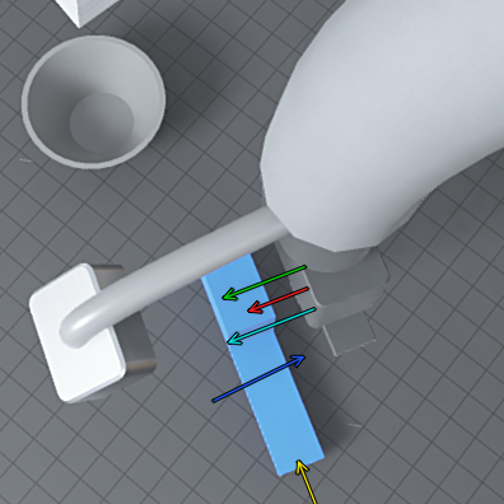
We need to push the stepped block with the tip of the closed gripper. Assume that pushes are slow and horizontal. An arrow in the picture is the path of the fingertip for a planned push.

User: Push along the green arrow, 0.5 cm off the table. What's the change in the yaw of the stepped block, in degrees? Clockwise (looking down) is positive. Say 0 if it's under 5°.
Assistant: -13
